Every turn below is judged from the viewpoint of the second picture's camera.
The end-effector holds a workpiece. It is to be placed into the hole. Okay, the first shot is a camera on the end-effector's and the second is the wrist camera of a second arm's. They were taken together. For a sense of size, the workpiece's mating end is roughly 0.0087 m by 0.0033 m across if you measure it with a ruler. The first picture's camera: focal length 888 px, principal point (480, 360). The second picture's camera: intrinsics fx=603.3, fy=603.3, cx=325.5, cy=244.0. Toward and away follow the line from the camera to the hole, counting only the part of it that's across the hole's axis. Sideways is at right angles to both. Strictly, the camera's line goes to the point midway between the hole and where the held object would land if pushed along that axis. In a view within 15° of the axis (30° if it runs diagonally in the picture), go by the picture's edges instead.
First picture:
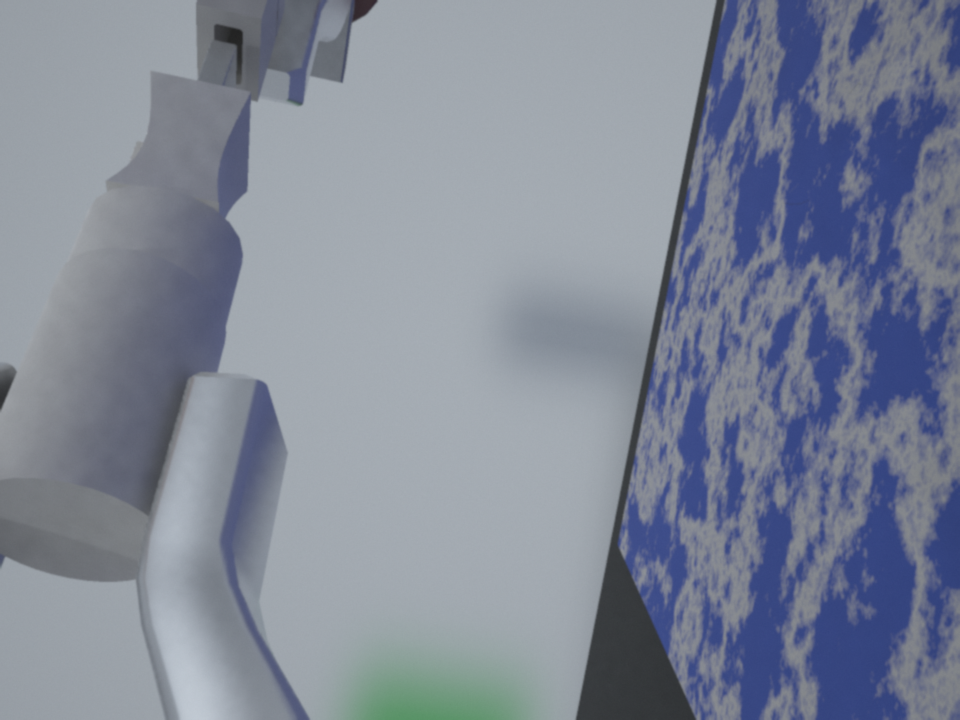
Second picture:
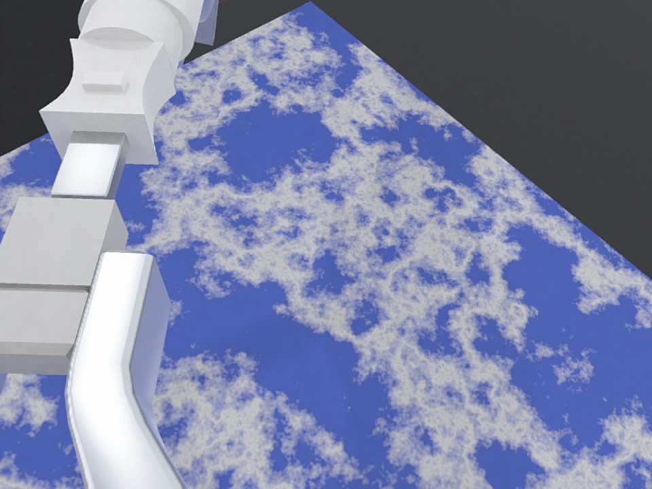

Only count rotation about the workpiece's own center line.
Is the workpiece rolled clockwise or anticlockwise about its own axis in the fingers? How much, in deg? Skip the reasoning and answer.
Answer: 12° anticlockwise
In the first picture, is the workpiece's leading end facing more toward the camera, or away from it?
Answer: away
